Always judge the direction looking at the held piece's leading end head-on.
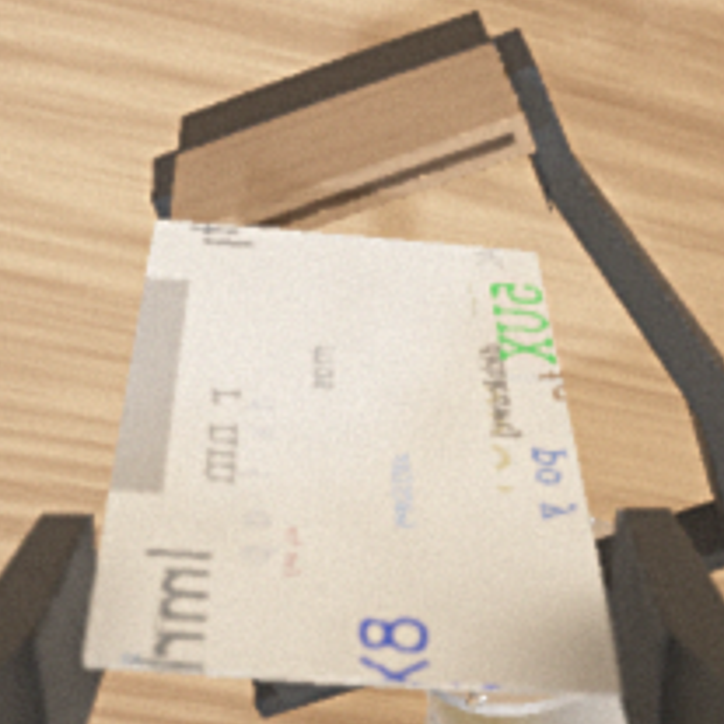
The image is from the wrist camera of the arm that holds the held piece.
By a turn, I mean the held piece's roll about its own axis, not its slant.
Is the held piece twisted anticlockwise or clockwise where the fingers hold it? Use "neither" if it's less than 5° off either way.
Anticlockwise
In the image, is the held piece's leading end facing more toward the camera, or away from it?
Away
